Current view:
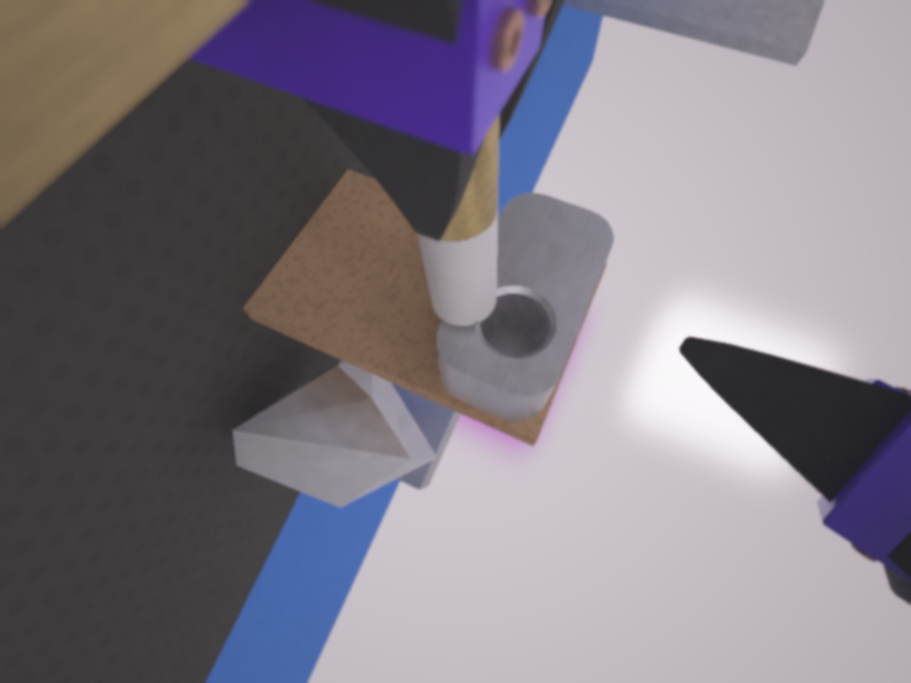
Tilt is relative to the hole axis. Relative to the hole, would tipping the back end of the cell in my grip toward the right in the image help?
Yes
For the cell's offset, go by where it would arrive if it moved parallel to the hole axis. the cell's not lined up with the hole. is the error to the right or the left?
to the left
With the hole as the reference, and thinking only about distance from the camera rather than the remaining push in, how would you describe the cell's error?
Further from the camera than the target
